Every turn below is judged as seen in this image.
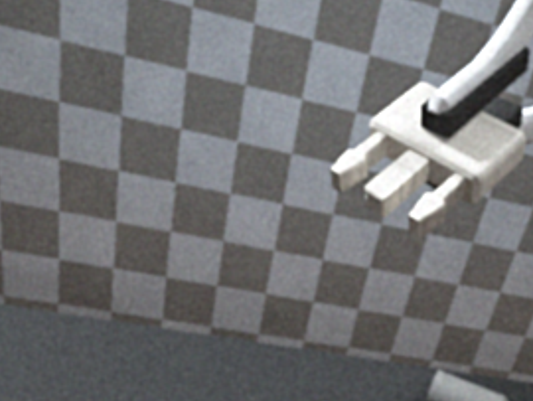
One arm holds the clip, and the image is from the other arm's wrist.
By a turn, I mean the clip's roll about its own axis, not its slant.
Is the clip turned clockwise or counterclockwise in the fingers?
Clockwise
